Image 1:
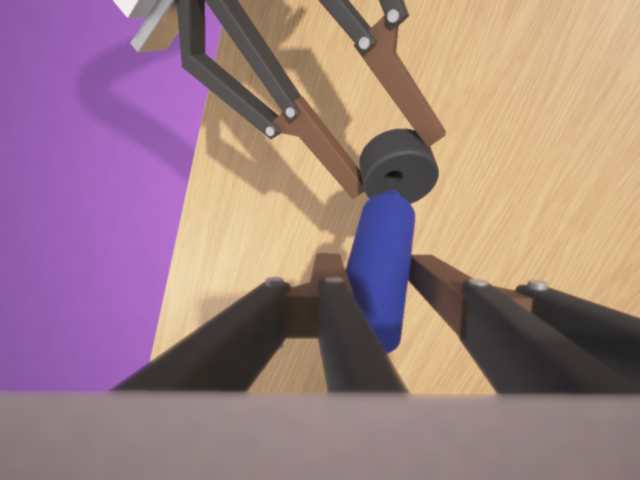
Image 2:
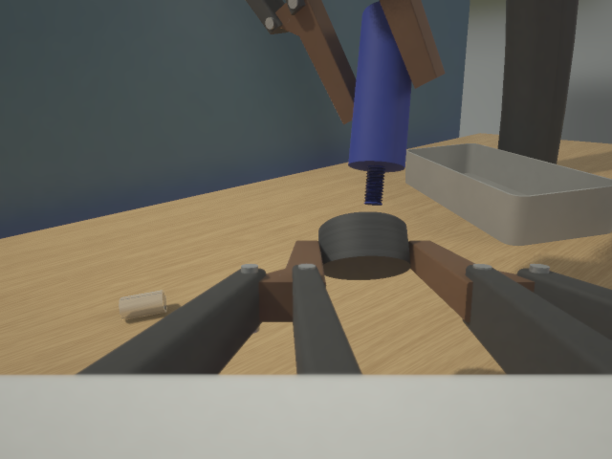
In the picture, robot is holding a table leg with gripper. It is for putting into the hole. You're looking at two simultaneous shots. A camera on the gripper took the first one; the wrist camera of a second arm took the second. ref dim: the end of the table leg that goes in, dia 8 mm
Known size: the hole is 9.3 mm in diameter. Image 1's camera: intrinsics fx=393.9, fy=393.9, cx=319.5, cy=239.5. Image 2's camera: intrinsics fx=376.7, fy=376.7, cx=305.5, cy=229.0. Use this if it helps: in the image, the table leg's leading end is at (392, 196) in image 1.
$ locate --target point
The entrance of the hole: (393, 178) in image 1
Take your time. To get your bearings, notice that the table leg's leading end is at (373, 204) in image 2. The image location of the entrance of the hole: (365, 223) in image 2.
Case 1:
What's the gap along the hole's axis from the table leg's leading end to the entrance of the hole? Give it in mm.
9.1 mm
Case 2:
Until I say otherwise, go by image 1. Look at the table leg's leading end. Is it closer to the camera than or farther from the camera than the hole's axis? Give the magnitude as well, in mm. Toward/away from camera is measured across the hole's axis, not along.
Farther, 2.7 mm
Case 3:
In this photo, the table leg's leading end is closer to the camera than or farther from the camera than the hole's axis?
Farther
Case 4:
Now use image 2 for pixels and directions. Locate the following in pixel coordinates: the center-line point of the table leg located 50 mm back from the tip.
(383, 85)
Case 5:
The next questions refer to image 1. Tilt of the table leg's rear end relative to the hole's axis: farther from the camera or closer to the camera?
Closer
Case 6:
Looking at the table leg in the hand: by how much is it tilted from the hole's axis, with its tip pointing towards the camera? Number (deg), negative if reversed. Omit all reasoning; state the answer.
-16
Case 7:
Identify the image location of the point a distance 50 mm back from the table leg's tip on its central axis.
(377, 270)
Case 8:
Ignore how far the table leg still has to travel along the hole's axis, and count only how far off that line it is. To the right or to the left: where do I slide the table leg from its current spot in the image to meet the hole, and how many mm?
To the right, 2.8 mm
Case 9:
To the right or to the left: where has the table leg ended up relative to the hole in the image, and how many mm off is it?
To the left, 2.8 mm
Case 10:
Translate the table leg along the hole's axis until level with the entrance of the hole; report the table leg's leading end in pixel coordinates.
(388, 183)
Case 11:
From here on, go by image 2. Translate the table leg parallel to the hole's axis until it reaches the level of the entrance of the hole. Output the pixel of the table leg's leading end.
(374, 224)
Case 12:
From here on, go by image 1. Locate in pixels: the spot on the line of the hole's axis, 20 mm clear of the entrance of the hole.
(401, 208)
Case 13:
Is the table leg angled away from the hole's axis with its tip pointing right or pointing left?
Right
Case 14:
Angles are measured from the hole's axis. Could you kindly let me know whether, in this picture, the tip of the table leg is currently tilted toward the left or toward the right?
The tip is tilted toward the right.
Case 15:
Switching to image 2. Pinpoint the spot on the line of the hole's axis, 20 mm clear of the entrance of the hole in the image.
(363, 179)
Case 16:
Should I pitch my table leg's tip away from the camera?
No.
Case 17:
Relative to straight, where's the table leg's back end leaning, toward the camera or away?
It's leaning toward the camera.
